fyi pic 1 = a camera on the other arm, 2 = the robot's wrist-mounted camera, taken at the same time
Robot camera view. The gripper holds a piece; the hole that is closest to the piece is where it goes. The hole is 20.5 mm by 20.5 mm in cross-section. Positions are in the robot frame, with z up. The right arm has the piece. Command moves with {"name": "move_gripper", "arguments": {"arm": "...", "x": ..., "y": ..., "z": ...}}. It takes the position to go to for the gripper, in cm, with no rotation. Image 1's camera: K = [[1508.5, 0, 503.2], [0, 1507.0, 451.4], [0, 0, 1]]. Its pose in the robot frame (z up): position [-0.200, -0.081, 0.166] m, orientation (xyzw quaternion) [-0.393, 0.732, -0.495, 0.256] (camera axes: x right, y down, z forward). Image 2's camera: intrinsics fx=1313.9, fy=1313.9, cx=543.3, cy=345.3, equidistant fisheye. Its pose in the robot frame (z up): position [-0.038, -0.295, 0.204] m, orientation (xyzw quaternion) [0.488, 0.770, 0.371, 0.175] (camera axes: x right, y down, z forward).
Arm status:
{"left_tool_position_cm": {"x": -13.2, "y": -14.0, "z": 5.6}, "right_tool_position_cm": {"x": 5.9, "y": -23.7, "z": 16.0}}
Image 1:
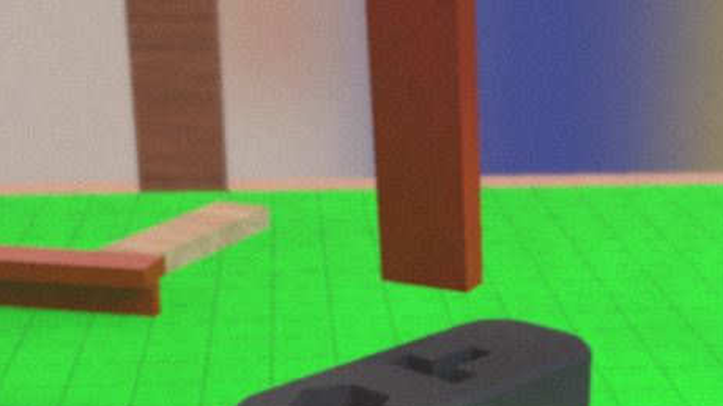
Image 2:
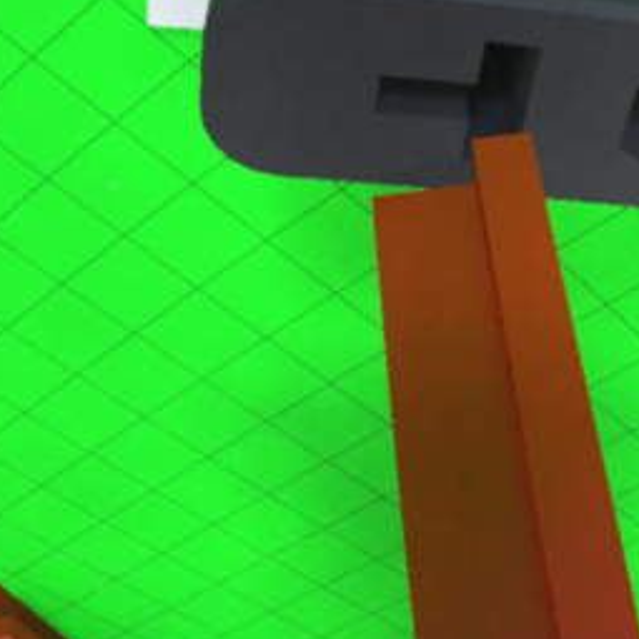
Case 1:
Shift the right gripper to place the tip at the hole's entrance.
{"name": "move_gripper", "arguments": {"arm": "right", "x": 5.7, "y": -23.7, "z": 14.1}}
